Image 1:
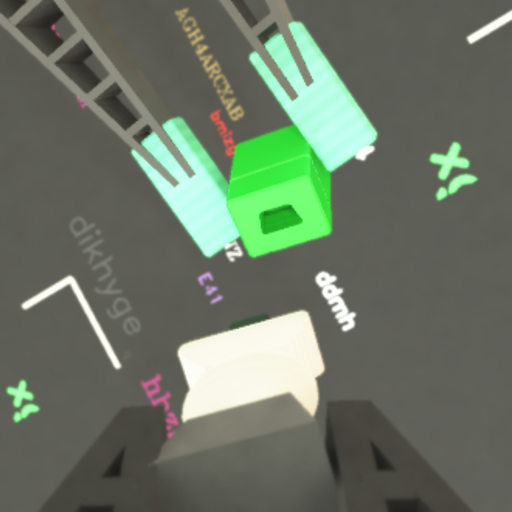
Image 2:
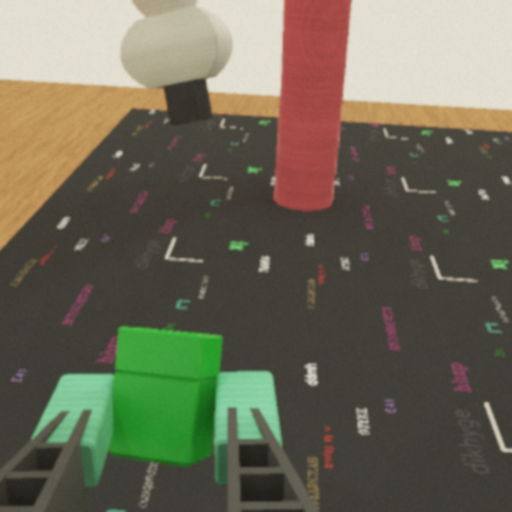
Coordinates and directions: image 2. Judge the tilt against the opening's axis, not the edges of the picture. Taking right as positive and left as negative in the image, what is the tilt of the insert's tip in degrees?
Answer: 16°
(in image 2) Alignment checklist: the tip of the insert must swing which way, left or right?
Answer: left
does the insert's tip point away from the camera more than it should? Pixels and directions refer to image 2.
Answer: yes
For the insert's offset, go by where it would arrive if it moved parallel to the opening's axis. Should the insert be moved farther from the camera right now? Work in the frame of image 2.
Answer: Yes
